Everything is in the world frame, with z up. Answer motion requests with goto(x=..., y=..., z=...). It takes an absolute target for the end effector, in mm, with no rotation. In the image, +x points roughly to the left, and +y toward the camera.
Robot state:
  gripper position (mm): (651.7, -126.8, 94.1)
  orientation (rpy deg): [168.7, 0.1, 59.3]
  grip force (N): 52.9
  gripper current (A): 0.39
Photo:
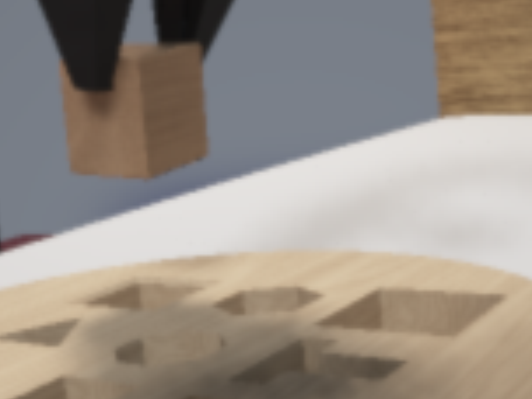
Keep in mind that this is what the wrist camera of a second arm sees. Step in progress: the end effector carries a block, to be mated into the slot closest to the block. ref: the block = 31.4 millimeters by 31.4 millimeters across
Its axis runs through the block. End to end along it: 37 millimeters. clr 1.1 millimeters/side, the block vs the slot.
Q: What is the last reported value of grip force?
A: 52.9 N
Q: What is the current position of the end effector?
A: (651.7, -126.8, 94.1)
